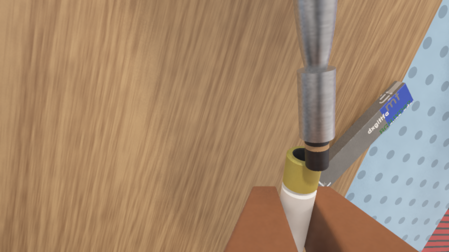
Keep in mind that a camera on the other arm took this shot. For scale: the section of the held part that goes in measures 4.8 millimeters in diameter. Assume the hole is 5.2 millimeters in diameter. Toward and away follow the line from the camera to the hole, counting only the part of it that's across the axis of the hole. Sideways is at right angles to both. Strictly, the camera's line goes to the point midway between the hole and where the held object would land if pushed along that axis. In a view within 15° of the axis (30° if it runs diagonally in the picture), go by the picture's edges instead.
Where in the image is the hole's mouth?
[305, 154]

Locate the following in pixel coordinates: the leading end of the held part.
[316, 165]

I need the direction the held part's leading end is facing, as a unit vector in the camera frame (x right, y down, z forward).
[0.14, 0.92, 0.37]

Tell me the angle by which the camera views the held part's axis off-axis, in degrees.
59°

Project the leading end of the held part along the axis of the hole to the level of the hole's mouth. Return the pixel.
[316, 167]

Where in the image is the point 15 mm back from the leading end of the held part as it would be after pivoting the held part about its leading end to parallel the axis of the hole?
[331, 99]

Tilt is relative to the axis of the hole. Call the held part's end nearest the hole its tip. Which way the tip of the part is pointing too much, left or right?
It points too much to the right.

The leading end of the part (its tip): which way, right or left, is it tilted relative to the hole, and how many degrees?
Right, 10°

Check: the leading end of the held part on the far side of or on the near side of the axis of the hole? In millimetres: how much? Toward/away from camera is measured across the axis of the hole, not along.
Near side, 4 mm

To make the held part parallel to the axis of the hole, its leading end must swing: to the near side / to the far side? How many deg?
Far side, 1°
